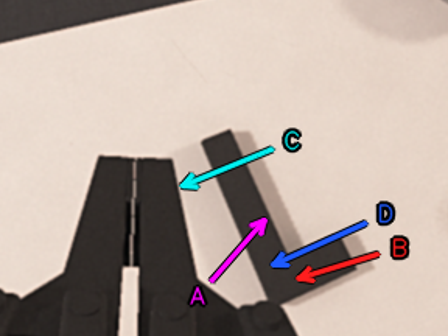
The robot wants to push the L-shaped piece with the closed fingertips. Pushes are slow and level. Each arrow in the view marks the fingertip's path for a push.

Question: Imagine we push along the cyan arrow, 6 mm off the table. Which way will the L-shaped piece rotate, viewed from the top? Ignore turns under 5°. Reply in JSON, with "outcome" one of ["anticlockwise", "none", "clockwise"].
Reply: {"outcome": "anticlockwise"}
